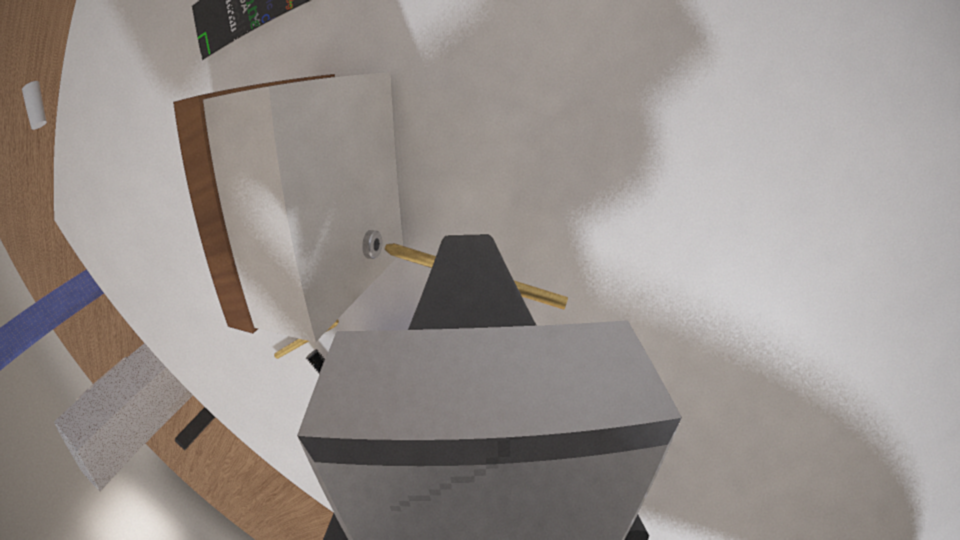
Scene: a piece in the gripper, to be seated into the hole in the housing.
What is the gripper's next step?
Tilt the piece's tail end 11.2 degrees up in the image and 6.2 degrees toward the camera, pivoting on its tip. Then push it straight in.

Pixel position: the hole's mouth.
(376, 244)

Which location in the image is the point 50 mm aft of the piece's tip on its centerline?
(542, 296)

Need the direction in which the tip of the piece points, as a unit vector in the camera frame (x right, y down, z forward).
[-0.95, -0.29, 0.12]

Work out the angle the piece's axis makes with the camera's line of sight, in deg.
70.2 degrees

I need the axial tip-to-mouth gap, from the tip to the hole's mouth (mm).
3 mm

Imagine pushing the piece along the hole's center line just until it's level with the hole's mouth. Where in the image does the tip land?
(376, 246)

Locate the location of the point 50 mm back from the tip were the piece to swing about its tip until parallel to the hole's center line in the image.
(548, 263)

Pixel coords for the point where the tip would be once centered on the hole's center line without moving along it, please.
(386, 245)

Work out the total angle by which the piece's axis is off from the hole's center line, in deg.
12.8 degrees
